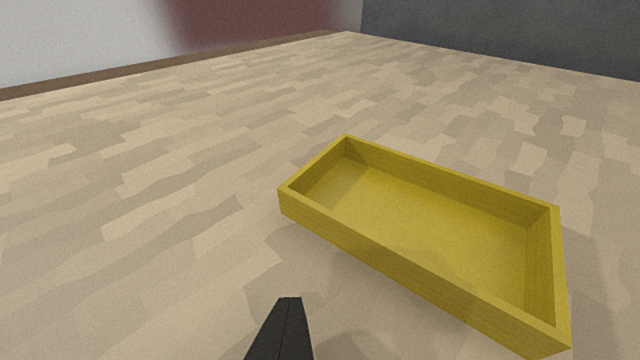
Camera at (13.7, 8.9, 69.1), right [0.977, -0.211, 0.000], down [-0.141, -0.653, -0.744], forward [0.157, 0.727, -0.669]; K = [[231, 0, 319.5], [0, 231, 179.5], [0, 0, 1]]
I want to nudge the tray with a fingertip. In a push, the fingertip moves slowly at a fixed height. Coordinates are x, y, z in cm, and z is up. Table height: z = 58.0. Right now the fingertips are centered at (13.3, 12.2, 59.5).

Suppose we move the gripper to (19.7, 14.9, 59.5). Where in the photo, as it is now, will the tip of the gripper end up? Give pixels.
(411, 227)

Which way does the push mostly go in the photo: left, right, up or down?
right

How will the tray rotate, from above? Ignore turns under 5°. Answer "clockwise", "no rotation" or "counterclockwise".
counterclockwise
